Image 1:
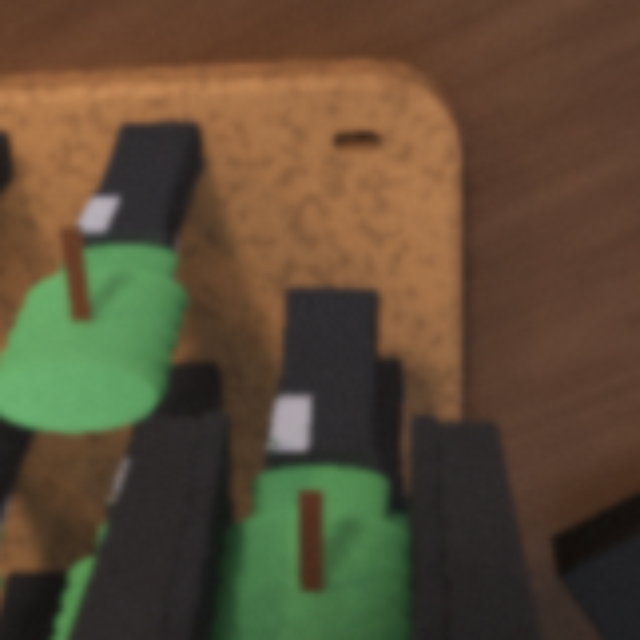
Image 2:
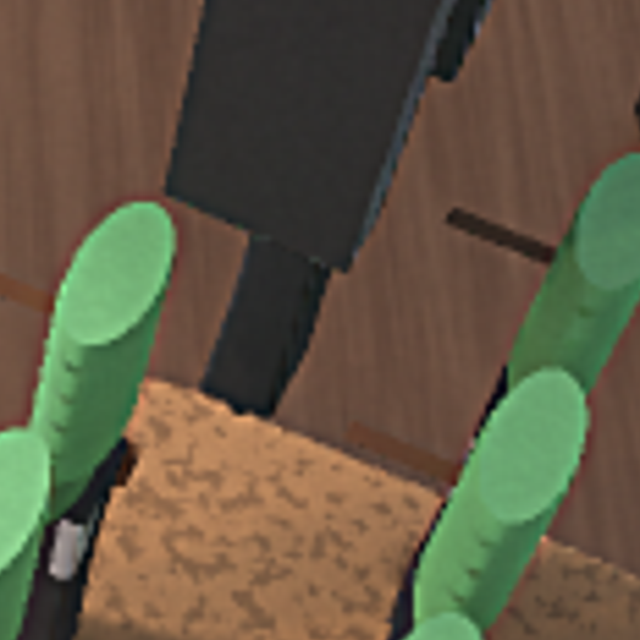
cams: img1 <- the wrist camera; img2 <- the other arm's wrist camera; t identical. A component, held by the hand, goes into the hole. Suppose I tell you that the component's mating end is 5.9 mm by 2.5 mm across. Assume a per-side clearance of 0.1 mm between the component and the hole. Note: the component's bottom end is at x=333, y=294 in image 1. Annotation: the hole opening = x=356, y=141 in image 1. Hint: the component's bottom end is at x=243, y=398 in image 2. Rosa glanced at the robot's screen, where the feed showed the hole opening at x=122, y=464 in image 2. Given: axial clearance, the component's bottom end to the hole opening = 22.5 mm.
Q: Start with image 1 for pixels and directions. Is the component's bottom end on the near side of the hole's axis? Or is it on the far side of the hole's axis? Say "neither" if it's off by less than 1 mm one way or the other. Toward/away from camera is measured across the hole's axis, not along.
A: far side
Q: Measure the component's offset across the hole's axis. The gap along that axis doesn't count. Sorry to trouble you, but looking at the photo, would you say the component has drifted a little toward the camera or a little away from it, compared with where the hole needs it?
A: away
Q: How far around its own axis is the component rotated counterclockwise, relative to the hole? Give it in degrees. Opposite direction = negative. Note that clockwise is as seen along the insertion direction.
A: -2
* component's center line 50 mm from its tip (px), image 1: x=316, y=557
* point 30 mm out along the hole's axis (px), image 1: x=352, y=241
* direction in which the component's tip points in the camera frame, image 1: [0.01, -0.52, 0.85]
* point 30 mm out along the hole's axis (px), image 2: x=169, y=290
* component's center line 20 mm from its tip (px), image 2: x=286, y=271
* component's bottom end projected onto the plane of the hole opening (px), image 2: x=202, y=522
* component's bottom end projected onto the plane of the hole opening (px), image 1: x=338, y=215
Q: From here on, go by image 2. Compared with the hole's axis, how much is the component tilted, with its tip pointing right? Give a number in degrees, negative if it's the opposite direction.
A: 0
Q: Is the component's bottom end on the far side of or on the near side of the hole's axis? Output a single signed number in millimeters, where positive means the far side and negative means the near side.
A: -4.0
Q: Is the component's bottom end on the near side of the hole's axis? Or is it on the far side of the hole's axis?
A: near side
